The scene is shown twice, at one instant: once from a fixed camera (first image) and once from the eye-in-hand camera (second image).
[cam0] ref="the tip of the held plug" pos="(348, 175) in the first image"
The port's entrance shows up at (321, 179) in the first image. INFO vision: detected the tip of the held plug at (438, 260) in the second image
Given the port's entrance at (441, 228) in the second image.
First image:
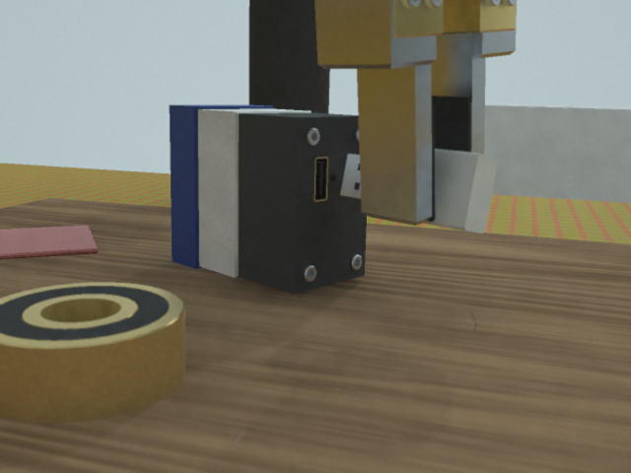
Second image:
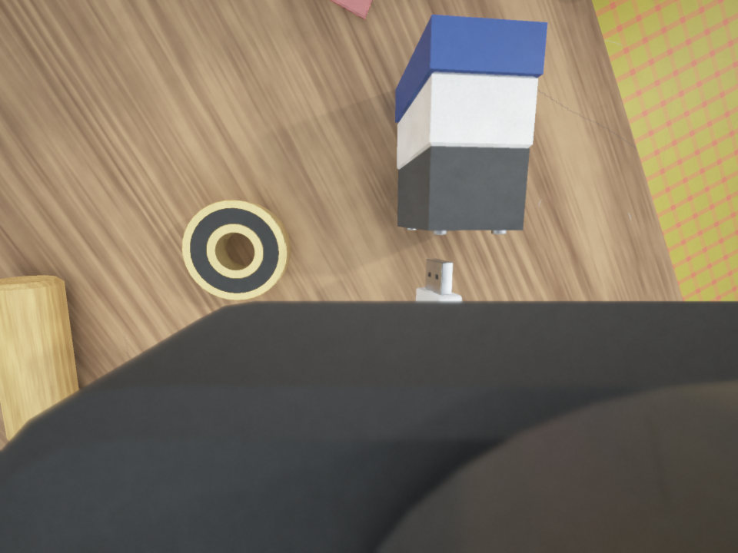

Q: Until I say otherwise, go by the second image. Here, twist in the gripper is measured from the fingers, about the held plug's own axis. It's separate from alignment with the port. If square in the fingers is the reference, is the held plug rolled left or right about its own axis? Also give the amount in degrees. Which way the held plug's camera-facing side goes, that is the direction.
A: right, 19°
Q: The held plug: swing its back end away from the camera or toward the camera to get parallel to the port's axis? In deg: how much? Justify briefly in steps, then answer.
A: Leading end at (438, 260)
10 mm back along its center line: (437, 286)
If it were straight, that would be at (437, 286)
The difference has a component of 0.0 px away from the camera
At about 0.53 px/mm, that's 0.0 / 0.53 = 0.0 mm
Its back end leans asin(0.0 / 10) = 0° that way
Answer: 0°
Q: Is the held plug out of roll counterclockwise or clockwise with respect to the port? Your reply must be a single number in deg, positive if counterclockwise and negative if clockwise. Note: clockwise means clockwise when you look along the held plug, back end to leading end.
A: -13
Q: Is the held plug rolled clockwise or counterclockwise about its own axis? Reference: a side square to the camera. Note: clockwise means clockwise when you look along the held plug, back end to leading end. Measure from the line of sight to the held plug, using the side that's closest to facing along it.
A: clockwise
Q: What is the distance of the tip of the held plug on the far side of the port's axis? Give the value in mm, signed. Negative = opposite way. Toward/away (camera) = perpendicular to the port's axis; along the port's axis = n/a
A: -2.6
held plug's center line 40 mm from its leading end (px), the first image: (472, 192)
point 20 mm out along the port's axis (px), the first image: (373, 187)
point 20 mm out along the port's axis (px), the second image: (439, 280)
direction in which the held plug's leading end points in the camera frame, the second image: [0.00, -0.98, -0.18]
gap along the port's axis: 11.7 mm
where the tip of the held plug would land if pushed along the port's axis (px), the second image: (440, 228)
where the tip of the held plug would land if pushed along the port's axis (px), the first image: (318, 171)
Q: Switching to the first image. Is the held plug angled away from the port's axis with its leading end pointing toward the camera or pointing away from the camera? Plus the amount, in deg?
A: 0°
